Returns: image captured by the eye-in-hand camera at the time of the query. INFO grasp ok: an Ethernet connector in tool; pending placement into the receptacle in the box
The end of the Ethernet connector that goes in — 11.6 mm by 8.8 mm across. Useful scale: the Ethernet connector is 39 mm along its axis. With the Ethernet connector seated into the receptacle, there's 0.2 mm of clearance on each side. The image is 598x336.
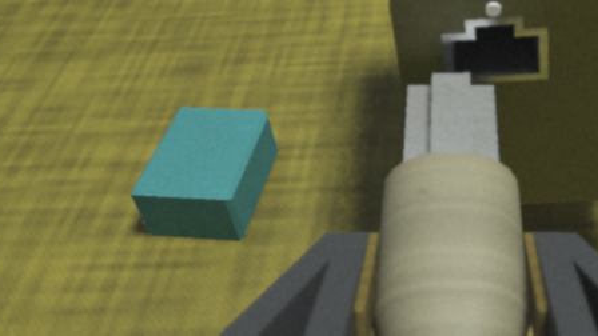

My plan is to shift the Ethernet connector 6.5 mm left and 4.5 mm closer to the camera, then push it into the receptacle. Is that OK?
No. That move goes the wrong way. Roll the Ethernet connector 5° counterclockwise, as seen from its back end. Shift the Ethernet connector 6.5 mm right and 4.5 mm closer to the camera. Then push it straight in.
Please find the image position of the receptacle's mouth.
(496, 57)
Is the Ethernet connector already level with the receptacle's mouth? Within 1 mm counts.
no
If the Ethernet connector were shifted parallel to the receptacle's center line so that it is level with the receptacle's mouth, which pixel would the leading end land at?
(450, 82)
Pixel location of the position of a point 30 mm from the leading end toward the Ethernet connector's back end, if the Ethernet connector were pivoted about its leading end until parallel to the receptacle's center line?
(450, 299)
